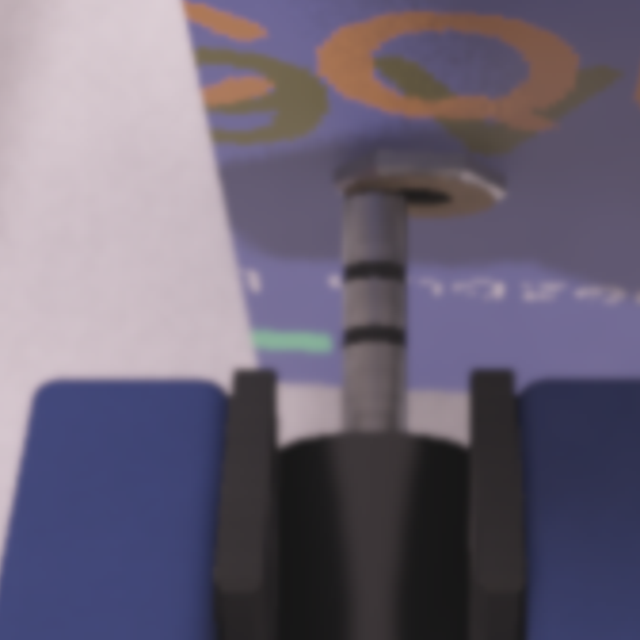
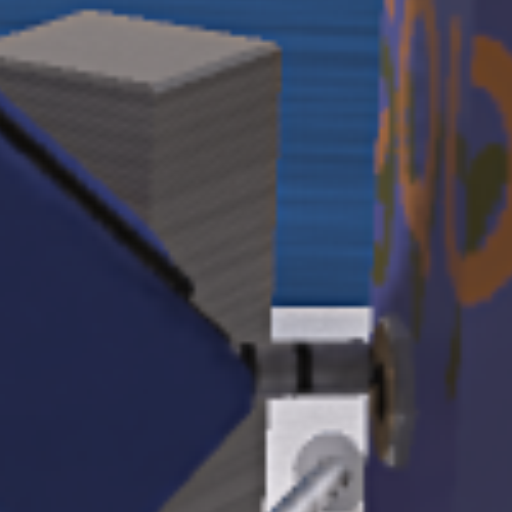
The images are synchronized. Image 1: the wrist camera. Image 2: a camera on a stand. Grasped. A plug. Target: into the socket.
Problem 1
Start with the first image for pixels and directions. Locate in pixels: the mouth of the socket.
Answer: (419, 196)
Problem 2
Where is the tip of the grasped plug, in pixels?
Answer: (375, 193)
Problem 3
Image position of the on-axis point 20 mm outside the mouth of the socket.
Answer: (401, 565)
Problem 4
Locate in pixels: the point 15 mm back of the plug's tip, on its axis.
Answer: (374, 468)
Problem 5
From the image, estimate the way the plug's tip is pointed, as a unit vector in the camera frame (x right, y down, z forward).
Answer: [0.00, -0.93, 0.38]
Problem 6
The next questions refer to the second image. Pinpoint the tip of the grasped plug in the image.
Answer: (372, 366)
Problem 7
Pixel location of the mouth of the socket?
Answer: (381, 391)
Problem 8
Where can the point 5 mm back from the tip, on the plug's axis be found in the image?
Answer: (294, 369)
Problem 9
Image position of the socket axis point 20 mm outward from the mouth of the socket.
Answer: (63, 397)
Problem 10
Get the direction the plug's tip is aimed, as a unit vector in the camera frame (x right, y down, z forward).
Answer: [0.97, 0.01, 0.24]
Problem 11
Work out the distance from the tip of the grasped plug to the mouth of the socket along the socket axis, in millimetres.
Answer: 0.2
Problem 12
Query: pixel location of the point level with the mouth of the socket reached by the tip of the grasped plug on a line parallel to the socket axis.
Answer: (375, 366)
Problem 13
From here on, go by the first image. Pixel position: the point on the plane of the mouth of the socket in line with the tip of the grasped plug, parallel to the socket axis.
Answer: (375, 189)
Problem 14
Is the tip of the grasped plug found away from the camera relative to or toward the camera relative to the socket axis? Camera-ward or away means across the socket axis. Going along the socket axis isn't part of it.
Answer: toward
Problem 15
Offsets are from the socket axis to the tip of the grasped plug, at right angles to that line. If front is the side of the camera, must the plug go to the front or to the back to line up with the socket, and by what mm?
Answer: To the back, 0.8 mm.
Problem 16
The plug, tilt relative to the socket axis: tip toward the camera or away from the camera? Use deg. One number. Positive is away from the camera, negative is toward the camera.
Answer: 0
